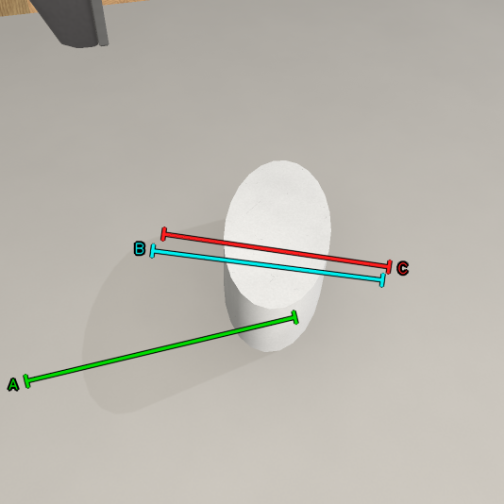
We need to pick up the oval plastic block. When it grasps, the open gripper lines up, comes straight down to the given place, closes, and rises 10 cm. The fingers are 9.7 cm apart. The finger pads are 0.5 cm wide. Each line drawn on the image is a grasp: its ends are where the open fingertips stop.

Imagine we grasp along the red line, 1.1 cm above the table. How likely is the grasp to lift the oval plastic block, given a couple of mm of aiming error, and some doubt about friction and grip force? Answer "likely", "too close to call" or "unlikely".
likely
